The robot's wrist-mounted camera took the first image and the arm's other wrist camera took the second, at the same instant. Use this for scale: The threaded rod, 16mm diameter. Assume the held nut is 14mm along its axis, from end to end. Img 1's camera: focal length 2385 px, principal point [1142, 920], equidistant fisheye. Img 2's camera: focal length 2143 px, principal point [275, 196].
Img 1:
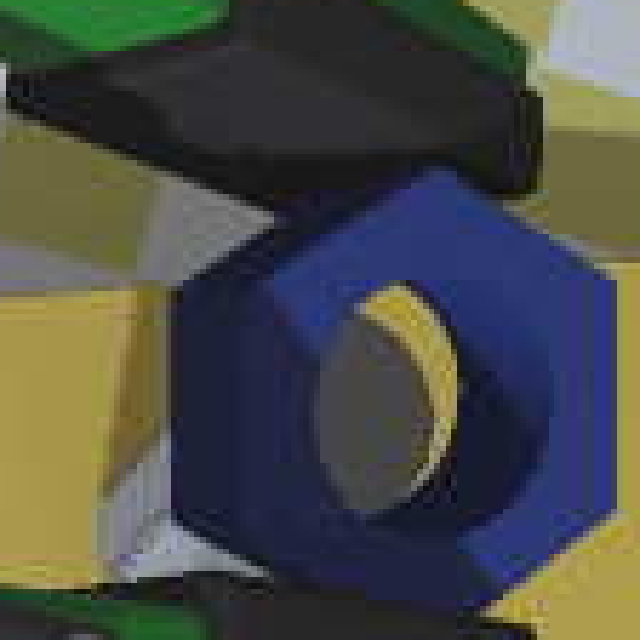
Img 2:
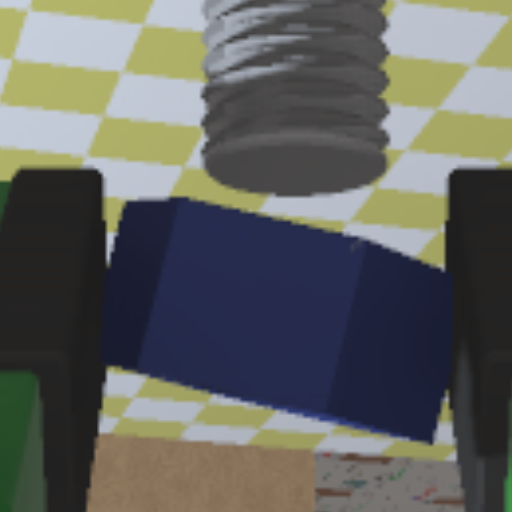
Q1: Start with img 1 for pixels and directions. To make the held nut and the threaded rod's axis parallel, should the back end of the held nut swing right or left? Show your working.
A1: Leading end at [348, 396]
10 mm back along its center line: [412, 404]
If it were straight, that would be at [389, 363]
The difference has a component of 26.4 px right
At about 15.29 px/mm, that's 26.4 / 15.29 = 1.7 mm
Its back end leans asin(1.7 / 10) = 10° that way, so its leading end points left
=> left
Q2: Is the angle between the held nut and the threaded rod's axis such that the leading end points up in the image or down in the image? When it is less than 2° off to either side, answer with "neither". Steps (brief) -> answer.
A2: Leading end at [348, 396]
10 mm back along its center line: [412, 404]
If it were straight, that would be at [389, 363]
The difference has a component of 36.9 px down in the image
At about 15.61 px/mm, that's 36.9 / 15.61 = 2.4 mm
Its back end leans asin(2.4 / 10) = 14° that way, so its leading end points up in the image
=> up
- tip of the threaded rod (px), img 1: [329, 414]
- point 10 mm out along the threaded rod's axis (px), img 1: [367, 383]
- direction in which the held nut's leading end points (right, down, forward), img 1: [-0.67, -0.23, 0.70]
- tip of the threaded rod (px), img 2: [295, 171]
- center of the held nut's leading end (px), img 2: [295, 239]
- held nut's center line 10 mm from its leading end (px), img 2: [266, 358]
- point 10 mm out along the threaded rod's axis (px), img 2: [295, 288]
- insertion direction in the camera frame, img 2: [0.00, -0.96, 0.29]
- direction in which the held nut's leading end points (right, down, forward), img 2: [0.24, -0.96, 0.12]
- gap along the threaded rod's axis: 5.9 mm
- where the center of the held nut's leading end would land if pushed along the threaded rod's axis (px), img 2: [295, 170]
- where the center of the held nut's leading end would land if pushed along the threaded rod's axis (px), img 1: [326, 413]
